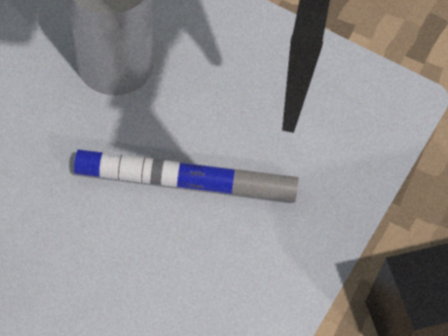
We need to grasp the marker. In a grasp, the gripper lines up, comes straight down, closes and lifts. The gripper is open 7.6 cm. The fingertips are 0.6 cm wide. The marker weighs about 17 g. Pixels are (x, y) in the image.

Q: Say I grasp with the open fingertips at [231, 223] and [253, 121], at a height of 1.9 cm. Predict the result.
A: The fingers miss it, and close on air.
